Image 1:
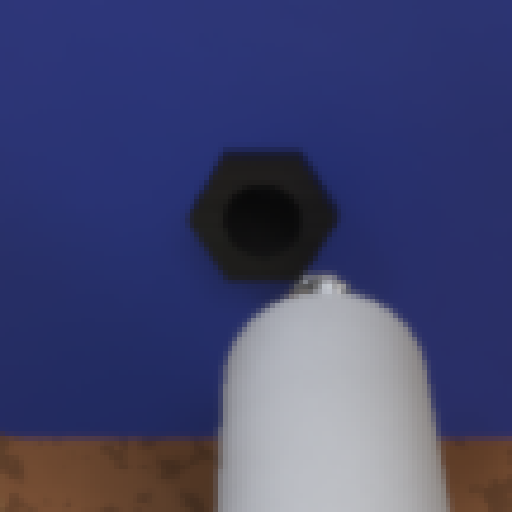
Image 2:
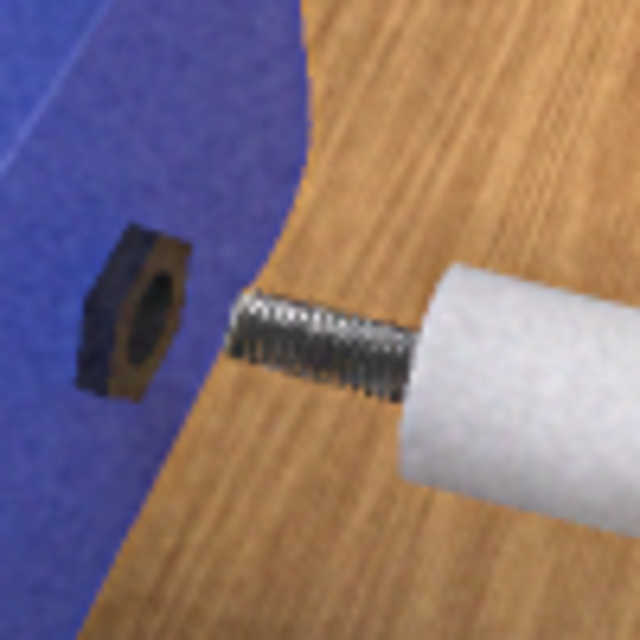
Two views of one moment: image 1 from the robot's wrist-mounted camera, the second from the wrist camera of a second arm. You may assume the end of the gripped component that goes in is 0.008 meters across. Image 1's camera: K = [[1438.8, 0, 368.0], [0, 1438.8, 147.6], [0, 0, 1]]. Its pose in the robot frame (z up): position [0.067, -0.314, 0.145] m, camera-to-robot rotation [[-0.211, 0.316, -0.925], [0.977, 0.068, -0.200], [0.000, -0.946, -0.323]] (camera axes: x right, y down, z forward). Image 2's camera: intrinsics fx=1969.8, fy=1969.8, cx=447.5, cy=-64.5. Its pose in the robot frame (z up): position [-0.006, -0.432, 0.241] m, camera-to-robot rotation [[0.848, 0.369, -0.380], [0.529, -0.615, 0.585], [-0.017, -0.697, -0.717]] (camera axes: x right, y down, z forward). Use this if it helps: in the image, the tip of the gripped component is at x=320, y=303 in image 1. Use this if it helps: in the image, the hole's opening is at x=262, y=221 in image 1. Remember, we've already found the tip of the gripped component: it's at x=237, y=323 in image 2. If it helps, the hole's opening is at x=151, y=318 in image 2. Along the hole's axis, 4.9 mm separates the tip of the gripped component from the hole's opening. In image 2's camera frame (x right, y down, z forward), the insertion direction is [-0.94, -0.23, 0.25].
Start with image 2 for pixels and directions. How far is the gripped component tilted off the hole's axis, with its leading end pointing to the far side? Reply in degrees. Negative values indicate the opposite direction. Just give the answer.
-1.3
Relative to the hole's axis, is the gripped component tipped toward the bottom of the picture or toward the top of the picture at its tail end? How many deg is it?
2.9° up
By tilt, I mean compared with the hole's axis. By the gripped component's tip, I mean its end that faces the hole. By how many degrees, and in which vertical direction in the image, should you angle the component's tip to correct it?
2.9° up
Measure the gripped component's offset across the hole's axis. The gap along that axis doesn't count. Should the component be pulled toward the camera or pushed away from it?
pulled
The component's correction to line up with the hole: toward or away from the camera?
Toward
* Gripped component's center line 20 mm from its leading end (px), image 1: x=325, y=382
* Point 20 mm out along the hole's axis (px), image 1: x=249, y=290
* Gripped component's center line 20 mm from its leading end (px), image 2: x=428, y=370
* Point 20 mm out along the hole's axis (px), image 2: x=346, y=378
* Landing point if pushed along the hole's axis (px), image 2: x=192, y=309
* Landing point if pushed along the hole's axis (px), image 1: x=322, y=286
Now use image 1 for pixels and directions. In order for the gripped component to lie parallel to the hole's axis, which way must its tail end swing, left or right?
Left
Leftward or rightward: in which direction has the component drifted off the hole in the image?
Rightward
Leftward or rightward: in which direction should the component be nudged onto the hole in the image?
Leftward
